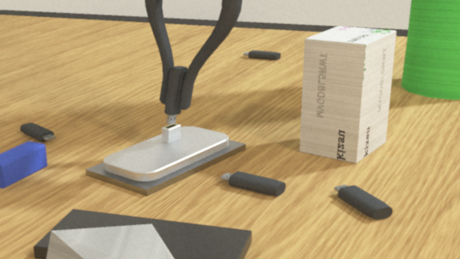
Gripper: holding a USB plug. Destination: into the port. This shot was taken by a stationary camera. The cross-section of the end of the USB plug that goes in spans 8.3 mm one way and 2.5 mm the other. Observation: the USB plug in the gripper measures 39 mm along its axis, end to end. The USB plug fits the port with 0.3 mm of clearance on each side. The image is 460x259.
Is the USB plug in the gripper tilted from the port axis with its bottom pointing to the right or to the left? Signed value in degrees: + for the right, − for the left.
-11

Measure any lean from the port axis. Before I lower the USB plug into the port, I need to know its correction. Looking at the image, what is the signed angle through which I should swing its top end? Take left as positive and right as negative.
11°

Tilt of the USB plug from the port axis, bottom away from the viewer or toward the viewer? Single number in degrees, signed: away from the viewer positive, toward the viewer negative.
-1

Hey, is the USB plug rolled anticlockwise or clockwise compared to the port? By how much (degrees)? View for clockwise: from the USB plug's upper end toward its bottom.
Unclear from this view: somewhere between 18° clockwise and 21° anticlockwise. A closer look or another angle would help.

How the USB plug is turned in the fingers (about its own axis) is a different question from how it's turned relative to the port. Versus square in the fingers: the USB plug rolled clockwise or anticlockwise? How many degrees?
Unclear from this view: somewhere between 29° clockwise and 9° anticlockwise. I'd look again from closer, or from another side.

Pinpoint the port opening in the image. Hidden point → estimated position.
(171, 126)

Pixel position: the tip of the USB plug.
(170, 123)

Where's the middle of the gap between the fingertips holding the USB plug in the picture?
(174, 105)

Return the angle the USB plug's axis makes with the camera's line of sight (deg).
74°

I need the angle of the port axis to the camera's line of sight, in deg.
72°

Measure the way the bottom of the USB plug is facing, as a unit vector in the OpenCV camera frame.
[-0.13, 0.92, 0.36]

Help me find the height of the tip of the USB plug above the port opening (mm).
2.3 mm

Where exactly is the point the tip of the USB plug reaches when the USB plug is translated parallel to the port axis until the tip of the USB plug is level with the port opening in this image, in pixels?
(170, 126)

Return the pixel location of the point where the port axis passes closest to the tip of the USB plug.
(170, 123)
